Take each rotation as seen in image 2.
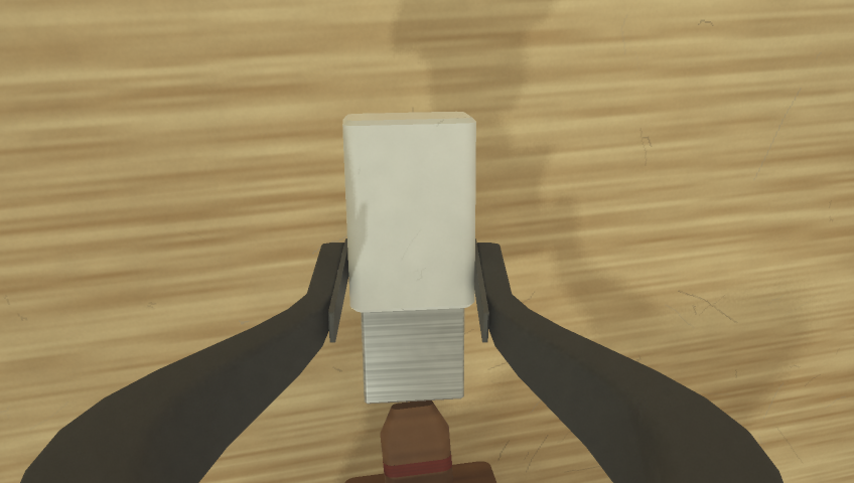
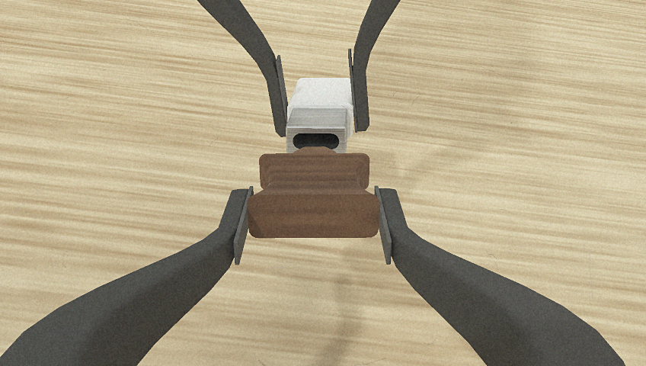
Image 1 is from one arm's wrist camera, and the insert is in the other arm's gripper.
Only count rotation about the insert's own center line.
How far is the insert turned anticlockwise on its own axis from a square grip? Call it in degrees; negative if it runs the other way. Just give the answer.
0
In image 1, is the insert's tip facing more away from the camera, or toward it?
toward
